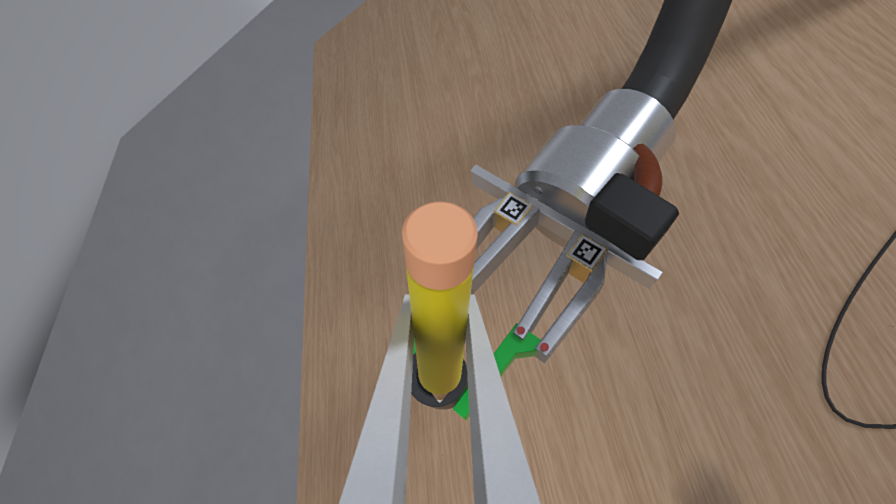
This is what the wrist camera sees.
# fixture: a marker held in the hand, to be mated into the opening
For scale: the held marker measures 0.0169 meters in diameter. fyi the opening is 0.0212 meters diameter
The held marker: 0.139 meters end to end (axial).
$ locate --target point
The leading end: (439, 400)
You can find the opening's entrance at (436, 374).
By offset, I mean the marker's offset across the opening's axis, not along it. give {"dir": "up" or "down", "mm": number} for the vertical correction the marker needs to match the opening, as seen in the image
{"dir": "up", "mm": 14.4}

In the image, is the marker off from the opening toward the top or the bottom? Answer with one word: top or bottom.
bottom

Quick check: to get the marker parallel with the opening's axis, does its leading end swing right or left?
Right

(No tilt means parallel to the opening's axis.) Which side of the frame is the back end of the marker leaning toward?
Right

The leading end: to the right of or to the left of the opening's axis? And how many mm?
Right, 5.0 mm

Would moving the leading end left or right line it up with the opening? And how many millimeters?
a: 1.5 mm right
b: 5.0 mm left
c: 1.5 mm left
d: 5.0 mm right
b

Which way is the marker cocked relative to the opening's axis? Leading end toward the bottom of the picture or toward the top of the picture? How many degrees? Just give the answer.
Down, 11 deg

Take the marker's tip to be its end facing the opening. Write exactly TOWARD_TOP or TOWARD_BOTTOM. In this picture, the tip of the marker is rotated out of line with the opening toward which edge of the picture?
TOWARD_BOTTOM

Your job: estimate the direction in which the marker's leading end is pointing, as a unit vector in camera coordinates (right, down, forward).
[0.00, 0.53, 0.85]

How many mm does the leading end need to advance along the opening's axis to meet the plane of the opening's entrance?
Hard to tell from nearly end-on: about 1 to 27 mm. A look from the side would settle it.

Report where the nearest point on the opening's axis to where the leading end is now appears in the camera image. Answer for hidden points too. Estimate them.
(429, 369)

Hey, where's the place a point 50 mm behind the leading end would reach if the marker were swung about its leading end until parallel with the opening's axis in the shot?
(420, 391)

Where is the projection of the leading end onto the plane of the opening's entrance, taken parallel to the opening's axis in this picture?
(446, 403)
